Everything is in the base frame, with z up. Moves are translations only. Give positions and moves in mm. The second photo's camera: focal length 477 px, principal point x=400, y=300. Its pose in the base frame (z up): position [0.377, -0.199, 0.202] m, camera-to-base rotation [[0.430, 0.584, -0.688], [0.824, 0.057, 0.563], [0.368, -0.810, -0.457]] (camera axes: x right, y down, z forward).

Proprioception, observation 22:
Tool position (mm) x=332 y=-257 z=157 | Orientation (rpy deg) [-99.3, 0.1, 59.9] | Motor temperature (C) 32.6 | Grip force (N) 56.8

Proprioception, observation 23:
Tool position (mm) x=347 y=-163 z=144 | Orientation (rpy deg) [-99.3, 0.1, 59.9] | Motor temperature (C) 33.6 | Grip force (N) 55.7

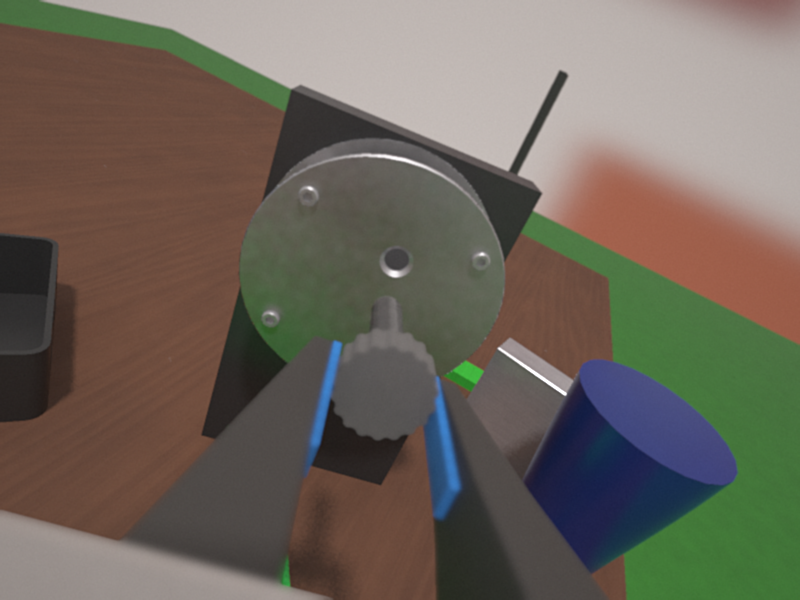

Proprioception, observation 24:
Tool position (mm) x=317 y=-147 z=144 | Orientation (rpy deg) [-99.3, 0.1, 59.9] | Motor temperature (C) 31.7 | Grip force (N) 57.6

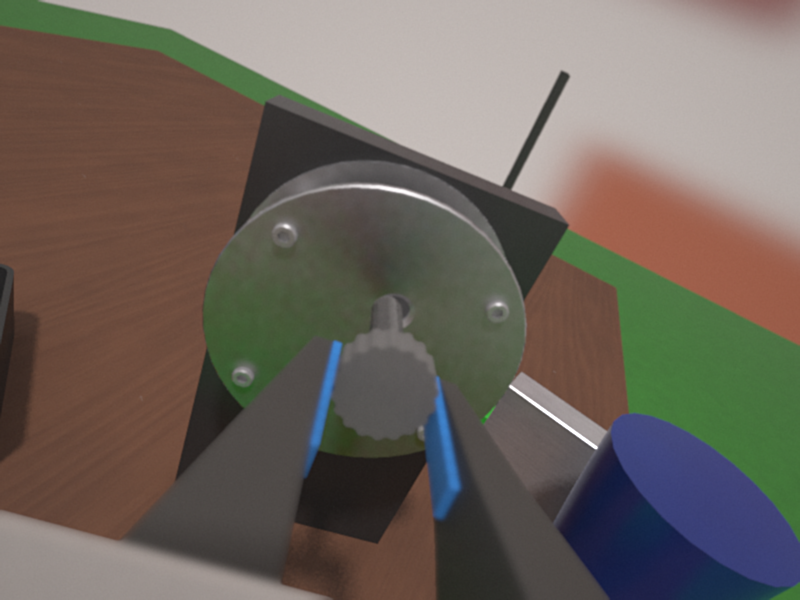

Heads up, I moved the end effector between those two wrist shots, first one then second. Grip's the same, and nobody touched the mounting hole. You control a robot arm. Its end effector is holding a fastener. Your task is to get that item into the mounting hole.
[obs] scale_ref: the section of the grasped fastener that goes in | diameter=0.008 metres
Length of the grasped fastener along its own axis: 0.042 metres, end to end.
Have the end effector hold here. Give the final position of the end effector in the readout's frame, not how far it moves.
x=317 y=-147 z=144
